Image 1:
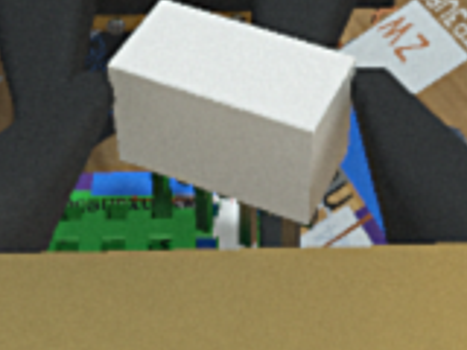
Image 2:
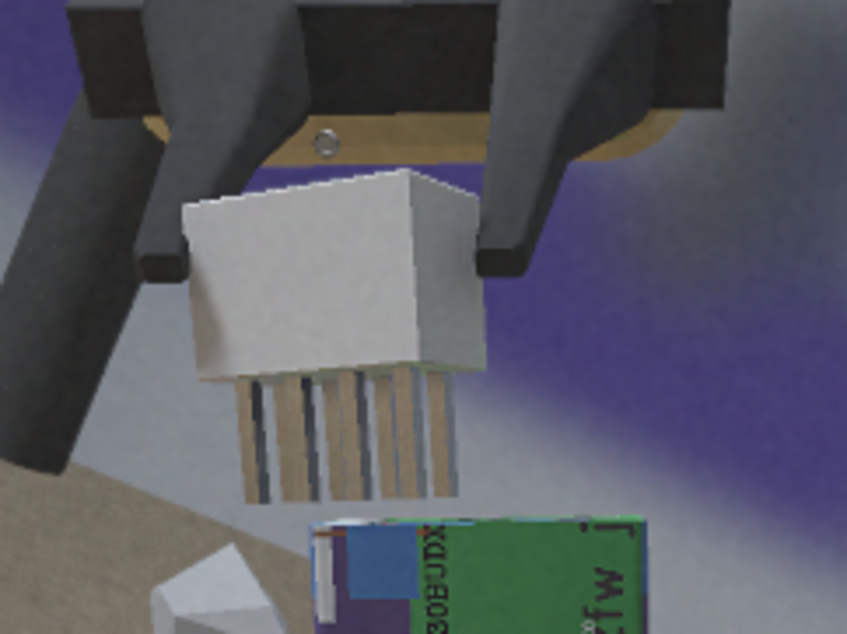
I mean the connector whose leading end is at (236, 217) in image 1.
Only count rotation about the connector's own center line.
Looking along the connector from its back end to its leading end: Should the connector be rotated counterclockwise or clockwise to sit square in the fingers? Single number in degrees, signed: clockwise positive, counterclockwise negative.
-25
